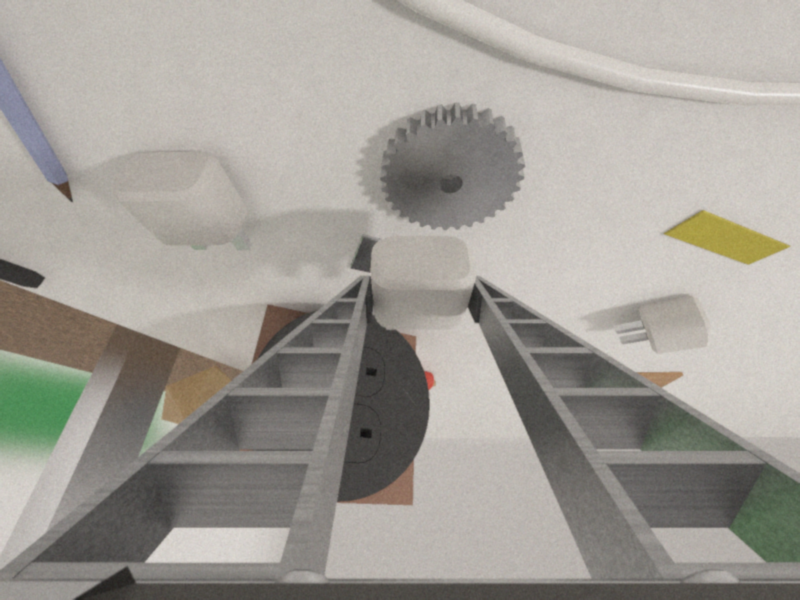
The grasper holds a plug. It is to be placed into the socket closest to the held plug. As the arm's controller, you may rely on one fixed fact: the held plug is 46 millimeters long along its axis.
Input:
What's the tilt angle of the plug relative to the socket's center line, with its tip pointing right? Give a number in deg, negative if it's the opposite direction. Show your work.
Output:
Tip at (417, 326)
30 mm back along its center line: (420, 285)
If it were straight, that would be at (451, 299)
The difference has a component of 27.2 px left
At about 2.29 px/mm, that's 27.2 / 2.29 = 11.9 mm
Its tail end leans asin(11.9 / 30) = 23° that way, so its tip points right
=> 23
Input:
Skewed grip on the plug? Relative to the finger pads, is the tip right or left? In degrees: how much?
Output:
0°
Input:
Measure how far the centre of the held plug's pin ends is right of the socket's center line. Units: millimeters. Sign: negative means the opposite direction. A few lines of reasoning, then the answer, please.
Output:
Tip at (417, 326), socket at (355, 369)
Gap along the axis ≈ 81.4 mm
Pushed straight in, it lands at (361, 370)
Its miss has a component of 6.1 px right
Scale that way ≈ 1.47 px/mm
Offset = 6.1 / 1.47 = 4.1 mm
=> 4.1
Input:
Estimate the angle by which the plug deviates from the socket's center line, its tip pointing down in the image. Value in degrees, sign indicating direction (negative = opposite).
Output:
9
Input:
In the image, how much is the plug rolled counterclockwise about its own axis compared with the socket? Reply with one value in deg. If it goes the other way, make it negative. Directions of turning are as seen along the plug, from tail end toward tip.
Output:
1
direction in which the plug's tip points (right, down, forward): [0.00, 0.62, 0.79]
